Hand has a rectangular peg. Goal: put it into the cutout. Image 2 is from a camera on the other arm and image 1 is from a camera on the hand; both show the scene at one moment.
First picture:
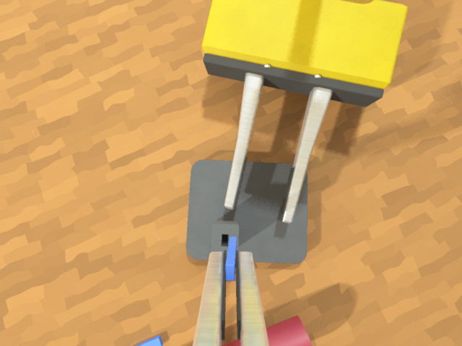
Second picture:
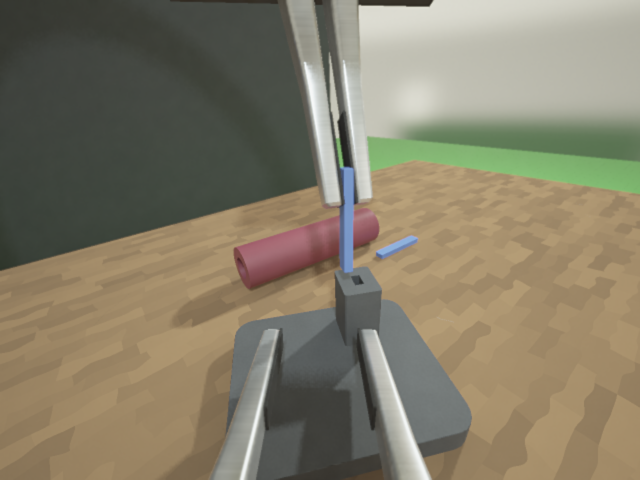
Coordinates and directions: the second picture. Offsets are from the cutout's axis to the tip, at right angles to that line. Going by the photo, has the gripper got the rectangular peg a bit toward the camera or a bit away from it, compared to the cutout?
A bit toward the camera, 1.4 mm.

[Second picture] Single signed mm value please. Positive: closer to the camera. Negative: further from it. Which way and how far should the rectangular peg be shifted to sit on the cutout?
-1.4

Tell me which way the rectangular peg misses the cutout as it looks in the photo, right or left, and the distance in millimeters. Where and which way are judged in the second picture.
Left, 5.0 millimeters

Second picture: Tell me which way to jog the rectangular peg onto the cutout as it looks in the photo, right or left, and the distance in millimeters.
Right, 5.0 millimeters

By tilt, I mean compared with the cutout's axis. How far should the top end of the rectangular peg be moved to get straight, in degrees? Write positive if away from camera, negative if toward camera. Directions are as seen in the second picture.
-8°
